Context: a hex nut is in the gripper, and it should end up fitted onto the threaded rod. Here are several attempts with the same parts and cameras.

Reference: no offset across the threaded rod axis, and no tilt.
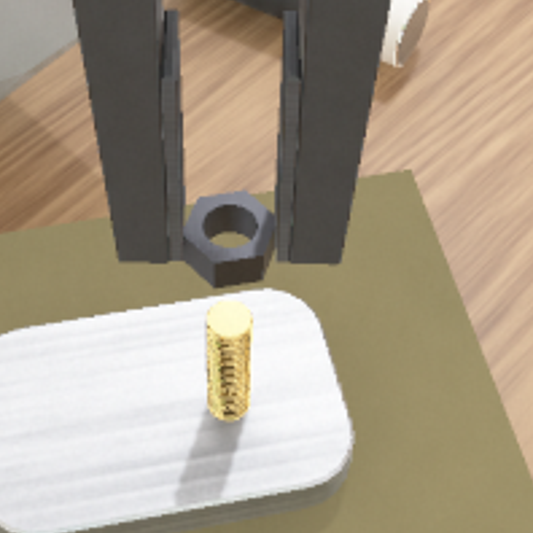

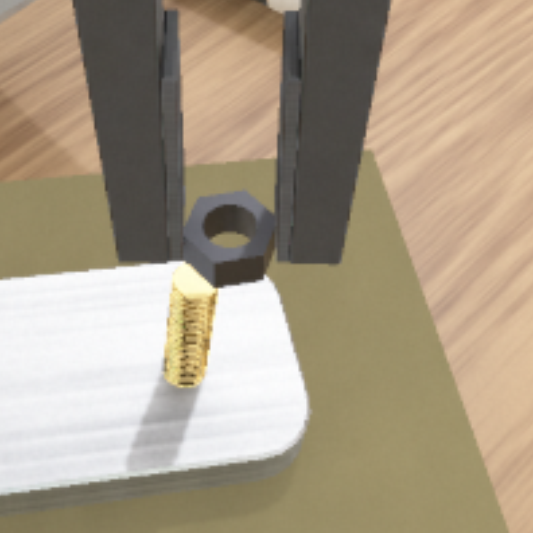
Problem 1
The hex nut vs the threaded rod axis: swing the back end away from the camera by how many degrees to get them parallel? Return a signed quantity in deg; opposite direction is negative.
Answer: 1
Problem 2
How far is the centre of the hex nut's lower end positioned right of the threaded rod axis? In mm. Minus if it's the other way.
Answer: 3.5
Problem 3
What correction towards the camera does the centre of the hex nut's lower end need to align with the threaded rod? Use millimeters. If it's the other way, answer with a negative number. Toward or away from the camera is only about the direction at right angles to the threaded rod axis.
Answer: -1.1
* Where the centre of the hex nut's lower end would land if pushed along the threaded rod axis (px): x=223, y=290
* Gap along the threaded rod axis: 7.2 mm

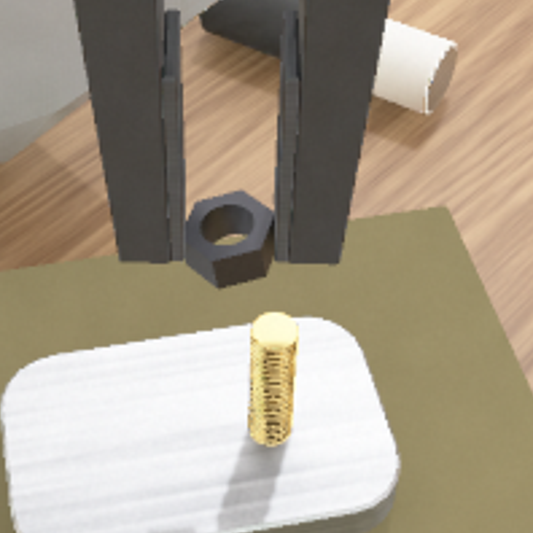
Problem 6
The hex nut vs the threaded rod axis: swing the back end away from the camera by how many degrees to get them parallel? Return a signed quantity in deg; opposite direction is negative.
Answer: 2
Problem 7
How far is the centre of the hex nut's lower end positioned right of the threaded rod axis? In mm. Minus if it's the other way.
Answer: -5.1
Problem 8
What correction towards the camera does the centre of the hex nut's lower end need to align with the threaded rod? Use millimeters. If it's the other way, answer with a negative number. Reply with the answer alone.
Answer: 2.4
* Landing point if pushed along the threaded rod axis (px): x=233, y=313
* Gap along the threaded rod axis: 10.4 mm

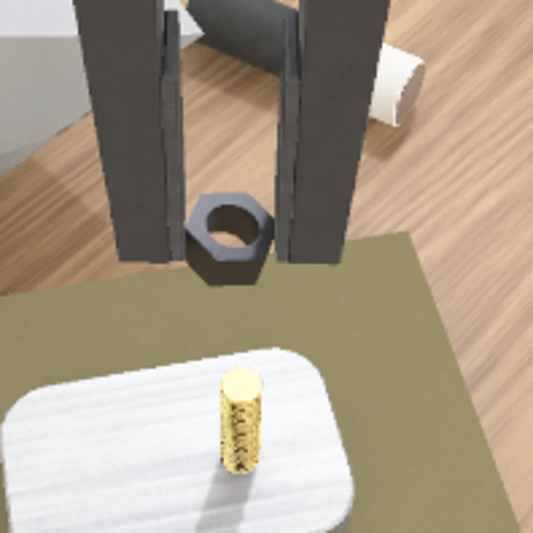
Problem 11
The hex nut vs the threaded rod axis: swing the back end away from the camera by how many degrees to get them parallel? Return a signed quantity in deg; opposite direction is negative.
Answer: -1
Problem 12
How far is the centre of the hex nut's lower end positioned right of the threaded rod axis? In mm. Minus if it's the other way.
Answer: -2.4
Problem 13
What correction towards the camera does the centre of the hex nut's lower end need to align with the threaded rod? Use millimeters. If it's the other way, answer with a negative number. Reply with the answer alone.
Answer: -1.4
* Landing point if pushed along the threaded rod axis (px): x=223, y=392
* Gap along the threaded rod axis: 30.6 mm

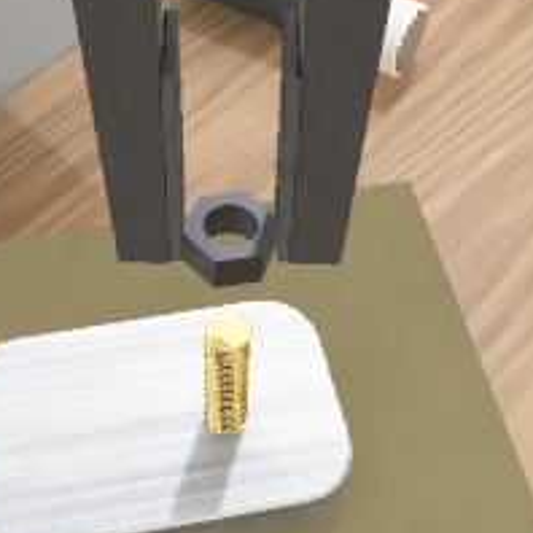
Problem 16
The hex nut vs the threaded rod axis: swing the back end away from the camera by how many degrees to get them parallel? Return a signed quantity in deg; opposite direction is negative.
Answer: -1
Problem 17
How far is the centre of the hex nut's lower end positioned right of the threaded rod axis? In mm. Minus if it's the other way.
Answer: -0.1
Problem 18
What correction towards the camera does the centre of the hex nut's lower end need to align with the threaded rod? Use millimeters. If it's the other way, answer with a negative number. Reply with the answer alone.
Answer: 2.4
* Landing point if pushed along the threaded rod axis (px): x=227, y=313
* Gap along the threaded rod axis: 11.8 mm

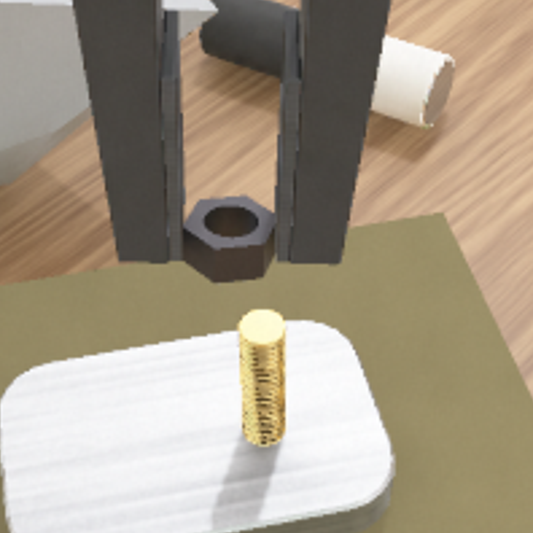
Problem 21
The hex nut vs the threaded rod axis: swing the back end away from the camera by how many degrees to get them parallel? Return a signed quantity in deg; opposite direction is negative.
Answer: -8
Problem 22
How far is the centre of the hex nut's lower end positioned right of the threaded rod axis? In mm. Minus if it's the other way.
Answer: -3.6
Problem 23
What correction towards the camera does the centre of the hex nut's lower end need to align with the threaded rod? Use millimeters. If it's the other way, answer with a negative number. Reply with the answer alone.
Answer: 0.5
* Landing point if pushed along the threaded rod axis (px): x=232, y=323
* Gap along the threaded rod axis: 11.3 mm

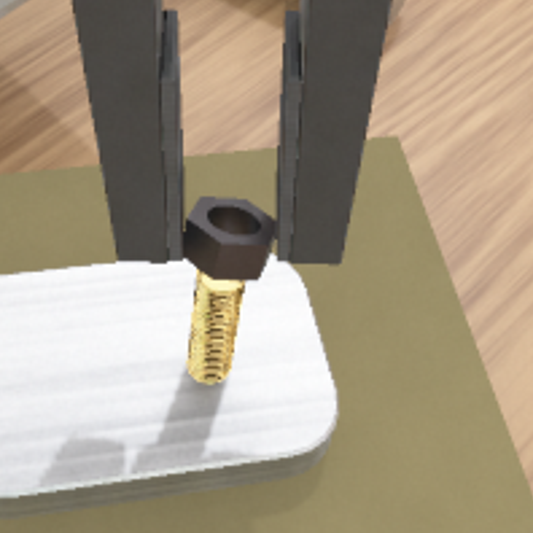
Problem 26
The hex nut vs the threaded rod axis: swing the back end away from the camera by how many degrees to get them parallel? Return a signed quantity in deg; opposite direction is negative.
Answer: -21
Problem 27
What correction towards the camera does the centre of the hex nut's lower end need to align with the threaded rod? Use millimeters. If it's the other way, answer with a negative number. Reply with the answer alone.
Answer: -0.1
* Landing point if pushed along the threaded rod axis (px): x=222, y=272
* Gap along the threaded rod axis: 2.7 mm

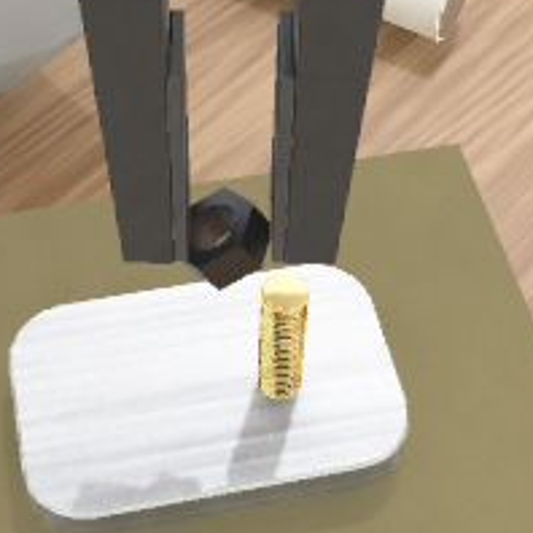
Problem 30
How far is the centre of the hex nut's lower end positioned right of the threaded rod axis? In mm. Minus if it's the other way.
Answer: -6.2
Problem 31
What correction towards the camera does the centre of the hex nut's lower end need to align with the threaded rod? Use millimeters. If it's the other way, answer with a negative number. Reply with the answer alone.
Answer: 0.4
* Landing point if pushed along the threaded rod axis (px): x=233, y=285
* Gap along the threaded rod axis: 6.6 mm
